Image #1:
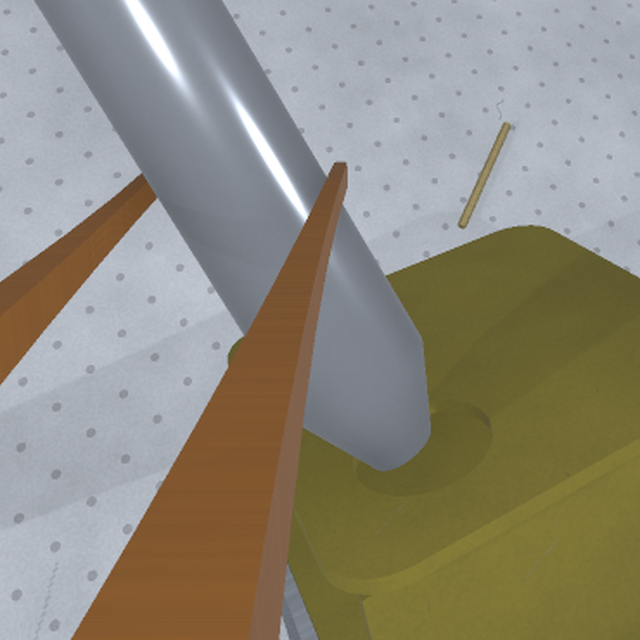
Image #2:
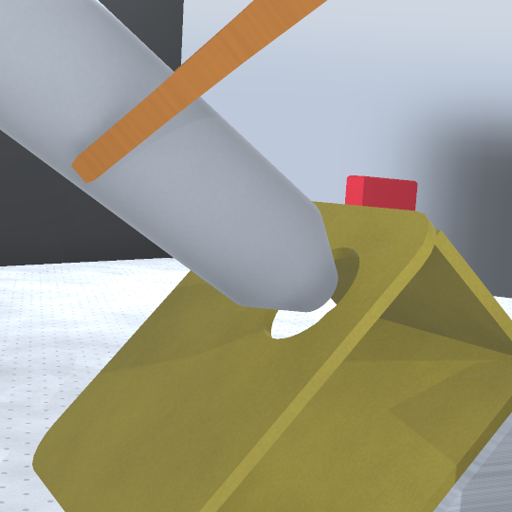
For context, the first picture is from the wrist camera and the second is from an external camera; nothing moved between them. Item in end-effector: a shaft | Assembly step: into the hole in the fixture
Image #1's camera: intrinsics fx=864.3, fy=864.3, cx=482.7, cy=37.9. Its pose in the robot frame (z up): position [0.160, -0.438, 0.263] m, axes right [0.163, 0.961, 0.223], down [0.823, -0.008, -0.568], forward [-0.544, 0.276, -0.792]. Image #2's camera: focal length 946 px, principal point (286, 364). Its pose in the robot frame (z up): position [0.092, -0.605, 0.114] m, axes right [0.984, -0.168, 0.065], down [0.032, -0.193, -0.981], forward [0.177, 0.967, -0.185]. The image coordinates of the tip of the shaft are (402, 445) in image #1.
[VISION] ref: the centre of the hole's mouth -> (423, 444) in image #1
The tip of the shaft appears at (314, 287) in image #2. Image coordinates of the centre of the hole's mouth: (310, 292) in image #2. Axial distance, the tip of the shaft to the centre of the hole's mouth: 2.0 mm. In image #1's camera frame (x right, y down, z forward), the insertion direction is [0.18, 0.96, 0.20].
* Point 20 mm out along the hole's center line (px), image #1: (401, 347)
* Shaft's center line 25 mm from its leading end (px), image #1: (333, 332)
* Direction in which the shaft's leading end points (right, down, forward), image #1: [0.47, 0.87, 0.14]
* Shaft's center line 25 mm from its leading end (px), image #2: (240, 225)
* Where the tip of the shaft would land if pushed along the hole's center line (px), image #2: (320, 293)
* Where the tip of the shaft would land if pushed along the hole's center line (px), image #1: (404, 454)
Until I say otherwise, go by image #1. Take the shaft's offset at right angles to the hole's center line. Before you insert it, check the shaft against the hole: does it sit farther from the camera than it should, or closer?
Closer
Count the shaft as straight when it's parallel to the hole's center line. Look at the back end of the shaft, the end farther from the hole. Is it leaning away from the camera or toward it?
Away
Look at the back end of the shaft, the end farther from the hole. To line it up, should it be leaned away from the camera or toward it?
Toward it
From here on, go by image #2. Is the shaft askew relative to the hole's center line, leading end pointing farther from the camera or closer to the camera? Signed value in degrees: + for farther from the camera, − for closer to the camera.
17
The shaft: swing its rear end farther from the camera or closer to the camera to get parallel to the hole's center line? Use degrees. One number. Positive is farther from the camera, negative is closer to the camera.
17
